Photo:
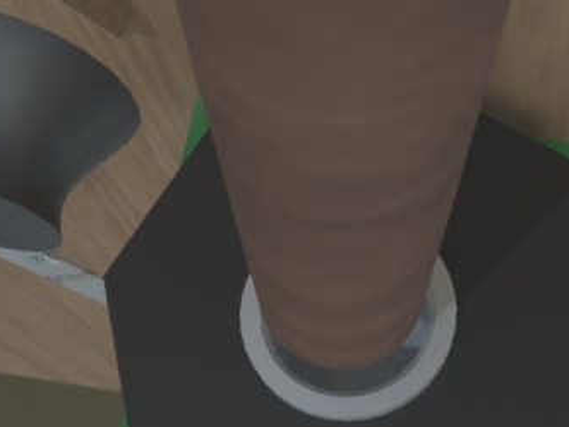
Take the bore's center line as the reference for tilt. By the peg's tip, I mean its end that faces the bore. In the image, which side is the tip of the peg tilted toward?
Left
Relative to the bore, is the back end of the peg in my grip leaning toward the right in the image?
Yes
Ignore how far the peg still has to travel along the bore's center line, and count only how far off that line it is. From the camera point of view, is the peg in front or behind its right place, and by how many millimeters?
Behind, 2.0 mm
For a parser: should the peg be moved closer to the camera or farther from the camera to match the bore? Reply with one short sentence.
It should be moved closer to the camera.
